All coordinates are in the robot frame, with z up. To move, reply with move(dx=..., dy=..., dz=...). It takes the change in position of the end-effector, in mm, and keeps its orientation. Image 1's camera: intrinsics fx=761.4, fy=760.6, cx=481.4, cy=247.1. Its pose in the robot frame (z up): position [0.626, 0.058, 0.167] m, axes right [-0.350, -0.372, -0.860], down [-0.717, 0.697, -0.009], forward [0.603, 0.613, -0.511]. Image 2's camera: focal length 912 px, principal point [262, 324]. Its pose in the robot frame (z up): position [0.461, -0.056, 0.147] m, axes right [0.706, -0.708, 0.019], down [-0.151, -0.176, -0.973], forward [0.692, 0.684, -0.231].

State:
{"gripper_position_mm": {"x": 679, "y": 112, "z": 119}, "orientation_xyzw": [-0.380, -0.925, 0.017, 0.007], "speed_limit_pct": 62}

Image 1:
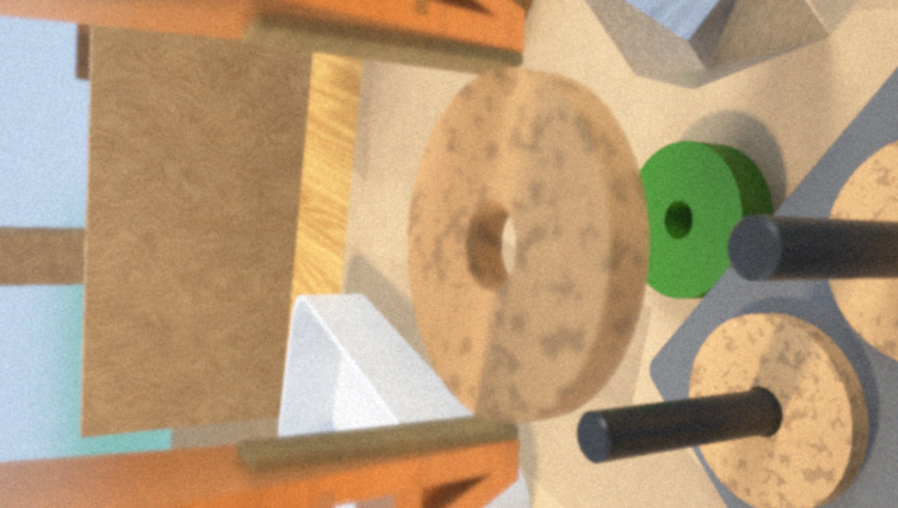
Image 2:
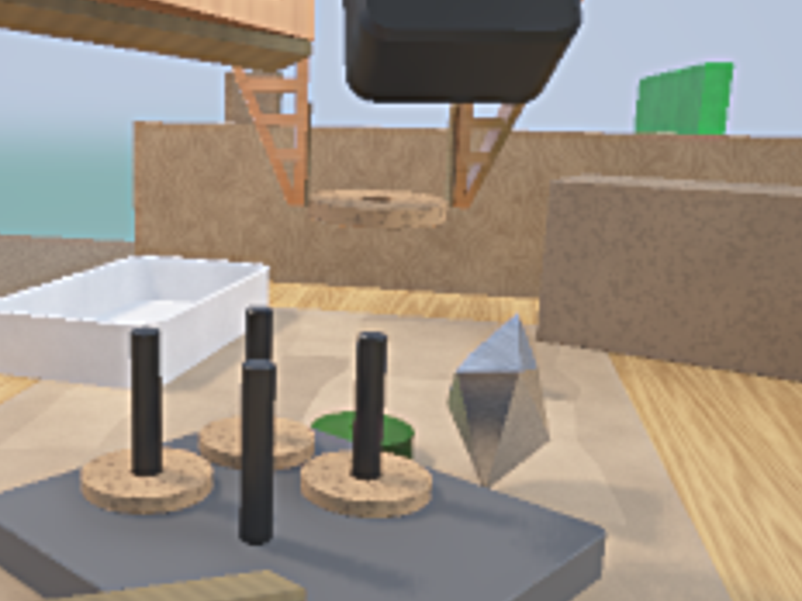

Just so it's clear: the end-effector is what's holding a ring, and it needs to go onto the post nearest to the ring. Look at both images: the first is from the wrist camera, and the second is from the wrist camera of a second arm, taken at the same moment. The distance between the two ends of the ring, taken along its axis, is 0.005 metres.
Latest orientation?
[-0.380, -0.925, 0.017, 0.007]

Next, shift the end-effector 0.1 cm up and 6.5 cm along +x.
move(dx=65, dy=0, dz=1)
